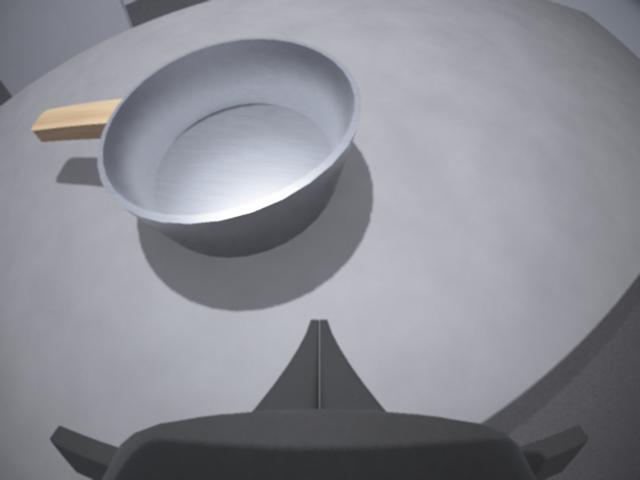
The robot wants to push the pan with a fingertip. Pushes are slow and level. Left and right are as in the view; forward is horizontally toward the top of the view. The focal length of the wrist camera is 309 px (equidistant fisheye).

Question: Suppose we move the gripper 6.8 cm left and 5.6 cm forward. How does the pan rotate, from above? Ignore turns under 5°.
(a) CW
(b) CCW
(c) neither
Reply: a

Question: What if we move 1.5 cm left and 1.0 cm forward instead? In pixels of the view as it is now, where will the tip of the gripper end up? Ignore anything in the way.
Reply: (281, 309)
